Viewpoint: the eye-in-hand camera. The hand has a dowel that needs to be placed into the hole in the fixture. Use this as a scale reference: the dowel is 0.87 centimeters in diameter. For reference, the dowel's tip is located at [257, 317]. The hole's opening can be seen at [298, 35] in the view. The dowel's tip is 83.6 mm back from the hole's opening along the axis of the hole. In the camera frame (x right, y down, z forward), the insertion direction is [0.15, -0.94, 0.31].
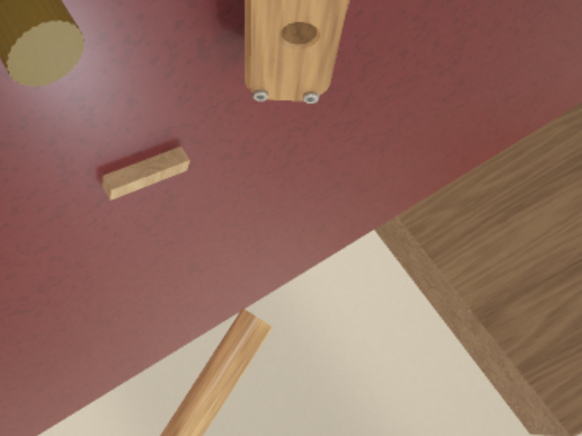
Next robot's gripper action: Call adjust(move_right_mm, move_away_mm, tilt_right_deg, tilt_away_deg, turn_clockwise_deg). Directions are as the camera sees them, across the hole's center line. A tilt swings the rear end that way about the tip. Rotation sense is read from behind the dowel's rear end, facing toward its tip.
adjust(4.2, 0.2, 27, -10, 0)
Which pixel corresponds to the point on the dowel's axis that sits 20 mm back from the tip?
[213, 386]
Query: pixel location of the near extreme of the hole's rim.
[300, 24]
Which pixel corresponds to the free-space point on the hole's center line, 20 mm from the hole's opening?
[293, 95]
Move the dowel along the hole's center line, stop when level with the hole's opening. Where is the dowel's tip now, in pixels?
[284, 35]
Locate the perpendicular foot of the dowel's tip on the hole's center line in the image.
[274, 320]
